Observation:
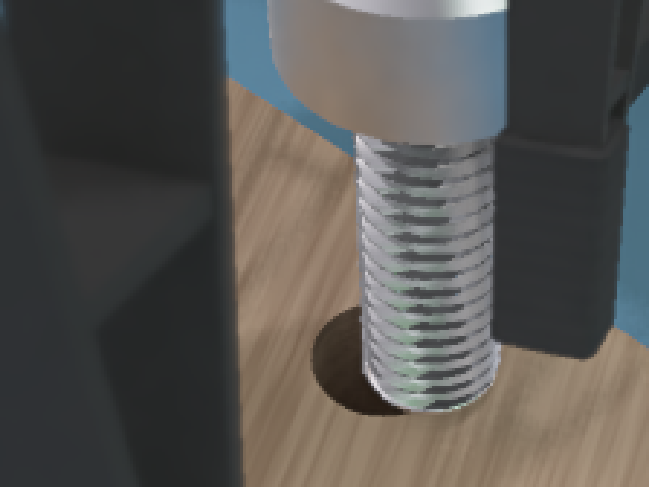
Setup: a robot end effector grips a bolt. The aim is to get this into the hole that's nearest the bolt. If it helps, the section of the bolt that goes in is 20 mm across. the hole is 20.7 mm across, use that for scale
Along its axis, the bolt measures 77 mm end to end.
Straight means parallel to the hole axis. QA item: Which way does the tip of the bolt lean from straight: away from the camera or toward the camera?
The tip leans 4° toward the camera.
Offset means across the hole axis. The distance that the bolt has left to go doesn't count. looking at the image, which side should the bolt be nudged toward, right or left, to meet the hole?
left
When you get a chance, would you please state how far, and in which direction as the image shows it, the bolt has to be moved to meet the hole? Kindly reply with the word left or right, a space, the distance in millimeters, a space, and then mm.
left 7.3 mm
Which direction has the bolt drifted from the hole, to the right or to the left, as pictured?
It has drifted to the right.
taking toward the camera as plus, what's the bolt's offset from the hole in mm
+1.5 mm
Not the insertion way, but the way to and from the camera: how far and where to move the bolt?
1.5 mm farther from the camera
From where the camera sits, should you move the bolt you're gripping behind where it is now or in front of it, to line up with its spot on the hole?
Behind
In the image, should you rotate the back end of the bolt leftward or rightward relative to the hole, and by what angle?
Rightward, 3°
